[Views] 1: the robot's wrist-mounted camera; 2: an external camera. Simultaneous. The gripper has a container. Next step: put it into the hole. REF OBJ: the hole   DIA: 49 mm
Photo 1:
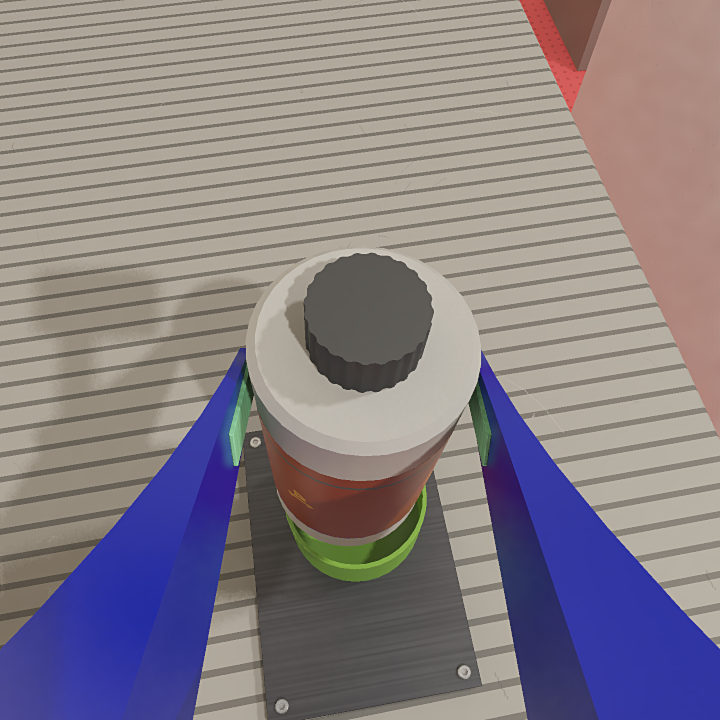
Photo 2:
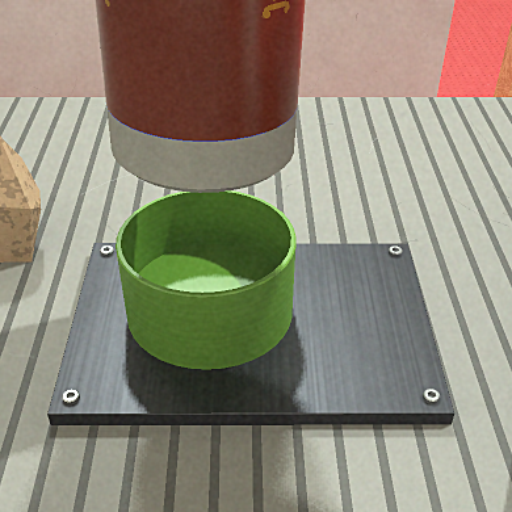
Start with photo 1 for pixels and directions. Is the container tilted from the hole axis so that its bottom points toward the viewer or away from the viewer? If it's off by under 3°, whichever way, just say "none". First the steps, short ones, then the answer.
If it were straight, the container would be seen about 17° from end-on
It's seen about 16° from end-on
Its top leans 17 - 16 = 1° toward the viewer, so its bottom points away from the viewer
Final answer: none
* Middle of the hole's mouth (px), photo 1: (355, 495)
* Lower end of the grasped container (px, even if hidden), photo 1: (347, 473)
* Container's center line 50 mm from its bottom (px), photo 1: (355, 417)
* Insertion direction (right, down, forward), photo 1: [0.00, 0.46, 0.89]
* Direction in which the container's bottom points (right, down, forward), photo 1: [-0.05, 0.44, 0.90]
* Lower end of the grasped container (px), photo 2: (203, 150)
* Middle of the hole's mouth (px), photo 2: (206, 237)
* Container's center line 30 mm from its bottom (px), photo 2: (201, 31)
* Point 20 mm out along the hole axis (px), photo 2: (203, 176)
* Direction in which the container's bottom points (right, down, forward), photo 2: [-0.04, 0.77, 0.64]
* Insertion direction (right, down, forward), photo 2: [-0.01, 0.74, 0.68]
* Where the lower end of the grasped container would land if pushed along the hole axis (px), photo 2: (208, 241)
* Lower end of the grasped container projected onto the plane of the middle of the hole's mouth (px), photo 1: (349, 497)
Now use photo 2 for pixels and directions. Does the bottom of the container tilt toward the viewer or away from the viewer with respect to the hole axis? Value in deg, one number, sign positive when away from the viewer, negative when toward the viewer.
-3
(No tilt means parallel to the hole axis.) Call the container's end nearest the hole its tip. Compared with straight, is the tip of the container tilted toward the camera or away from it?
The tip is tilted 3° toward the camera.
